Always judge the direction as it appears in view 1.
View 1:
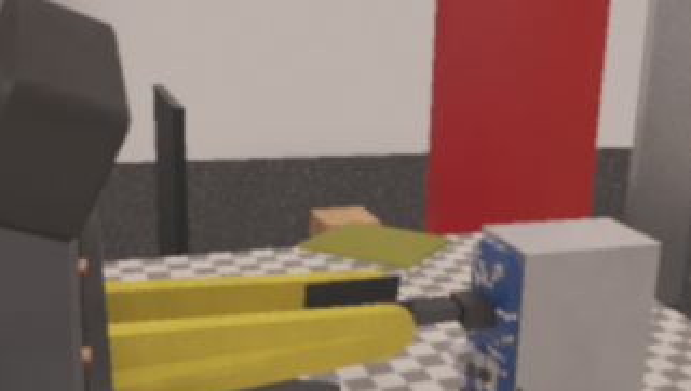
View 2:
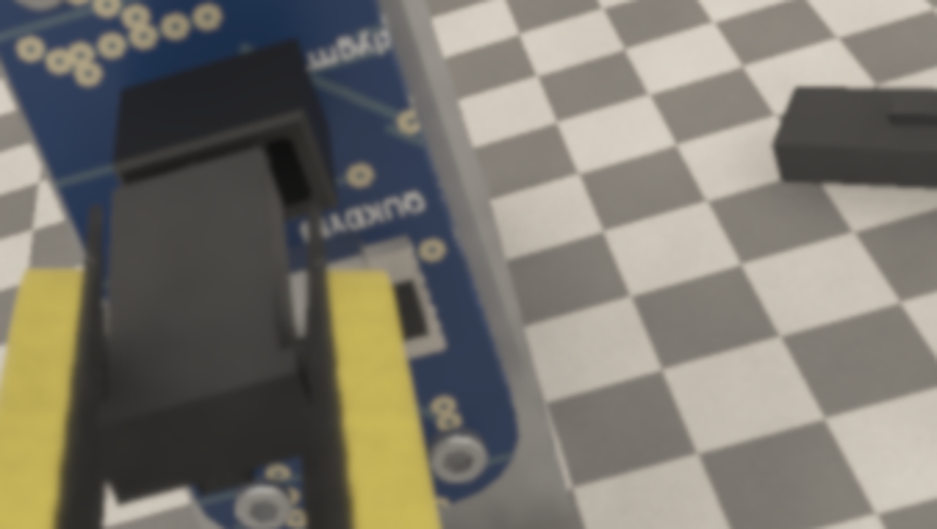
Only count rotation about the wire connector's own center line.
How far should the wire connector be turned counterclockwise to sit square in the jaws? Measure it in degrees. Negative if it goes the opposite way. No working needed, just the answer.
-18
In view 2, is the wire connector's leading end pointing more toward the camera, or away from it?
Away
